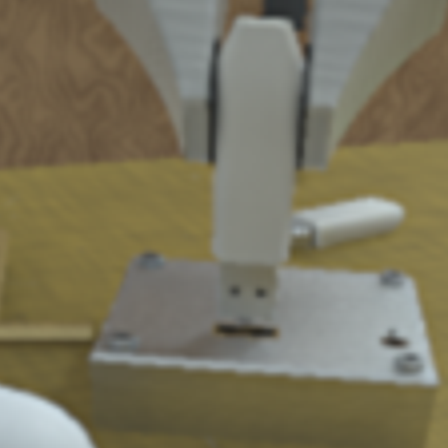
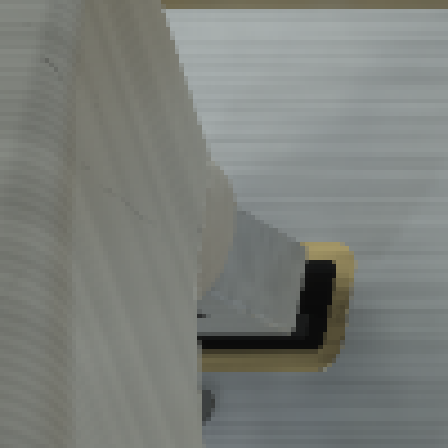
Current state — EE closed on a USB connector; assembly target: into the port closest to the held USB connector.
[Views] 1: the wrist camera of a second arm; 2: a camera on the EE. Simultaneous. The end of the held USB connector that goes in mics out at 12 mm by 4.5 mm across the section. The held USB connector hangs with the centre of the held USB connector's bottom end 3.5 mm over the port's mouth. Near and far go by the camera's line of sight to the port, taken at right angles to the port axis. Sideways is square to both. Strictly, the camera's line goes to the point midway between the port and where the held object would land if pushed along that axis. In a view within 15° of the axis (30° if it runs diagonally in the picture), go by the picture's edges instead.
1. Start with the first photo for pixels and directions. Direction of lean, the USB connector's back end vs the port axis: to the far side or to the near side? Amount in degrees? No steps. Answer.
0°
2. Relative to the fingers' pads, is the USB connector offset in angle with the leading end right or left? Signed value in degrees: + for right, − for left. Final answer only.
0
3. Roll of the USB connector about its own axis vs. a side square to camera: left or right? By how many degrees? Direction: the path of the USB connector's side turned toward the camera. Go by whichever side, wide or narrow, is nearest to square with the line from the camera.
Unclear from this view: somewhere between 21° left and 12° right. I'd look again from closer, or from another side.
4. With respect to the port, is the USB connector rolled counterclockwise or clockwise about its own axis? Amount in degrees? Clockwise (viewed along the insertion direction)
0°
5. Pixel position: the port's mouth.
(245, 331)
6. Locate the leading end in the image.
(246, 315)
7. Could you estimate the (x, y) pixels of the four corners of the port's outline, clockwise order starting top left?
(217, 324), (275, 329), (274, 338), (215, 333)
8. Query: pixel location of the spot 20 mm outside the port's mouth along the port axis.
(252, 233)
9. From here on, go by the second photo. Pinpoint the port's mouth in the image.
(214, 306)
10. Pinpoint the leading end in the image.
(186, 290)
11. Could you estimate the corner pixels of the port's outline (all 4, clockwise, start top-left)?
(108, 260), (338, 260), (322, 352), (88, 352)
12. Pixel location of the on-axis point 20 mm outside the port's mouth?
(25, 217)
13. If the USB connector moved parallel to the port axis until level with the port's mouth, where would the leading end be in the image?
(214, 304)
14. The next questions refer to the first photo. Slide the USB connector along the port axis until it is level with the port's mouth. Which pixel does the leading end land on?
(245, 331)
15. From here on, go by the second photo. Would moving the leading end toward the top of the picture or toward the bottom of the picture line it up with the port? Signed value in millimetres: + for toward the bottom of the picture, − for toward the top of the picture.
0
